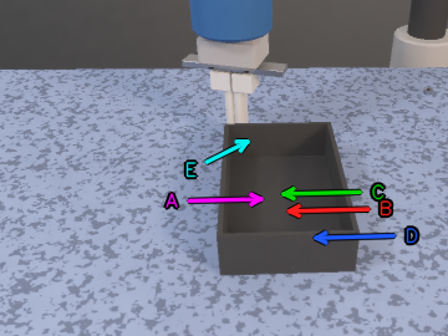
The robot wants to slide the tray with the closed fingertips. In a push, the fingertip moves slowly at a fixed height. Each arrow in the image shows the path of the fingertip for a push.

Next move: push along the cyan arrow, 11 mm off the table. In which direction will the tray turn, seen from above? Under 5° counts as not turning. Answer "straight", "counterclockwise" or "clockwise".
clockwise
